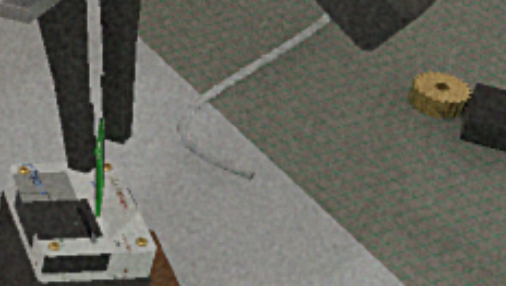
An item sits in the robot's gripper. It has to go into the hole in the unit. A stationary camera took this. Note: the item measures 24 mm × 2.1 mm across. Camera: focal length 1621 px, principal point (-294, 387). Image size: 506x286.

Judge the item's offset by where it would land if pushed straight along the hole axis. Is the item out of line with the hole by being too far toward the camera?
Yes
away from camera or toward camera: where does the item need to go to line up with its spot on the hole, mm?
away from camera, 2.9 mm
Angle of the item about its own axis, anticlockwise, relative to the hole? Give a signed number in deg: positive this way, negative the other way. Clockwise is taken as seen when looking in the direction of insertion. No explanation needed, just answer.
-20
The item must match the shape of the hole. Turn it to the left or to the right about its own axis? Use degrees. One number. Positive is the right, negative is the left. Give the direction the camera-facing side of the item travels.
20
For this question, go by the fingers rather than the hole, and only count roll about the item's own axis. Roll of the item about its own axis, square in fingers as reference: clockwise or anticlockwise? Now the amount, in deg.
Anticlockwise, 30 deg
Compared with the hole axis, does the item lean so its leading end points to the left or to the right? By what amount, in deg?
Right, 11 deg
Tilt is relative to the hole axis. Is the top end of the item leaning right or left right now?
Left
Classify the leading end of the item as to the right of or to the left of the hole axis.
Right
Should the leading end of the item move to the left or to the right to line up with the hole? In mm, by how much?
Left, 2.9 mm
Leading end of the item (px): (99, 201)
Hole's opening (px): (87, 223)
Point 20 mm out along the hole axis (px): (96, 184)
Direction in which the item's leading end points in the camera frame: [0.15, 0.77, 0.62]
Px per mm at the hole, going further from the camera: 1.5
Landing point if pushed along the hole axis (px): (93, 229)
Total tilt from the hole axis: 11 deg
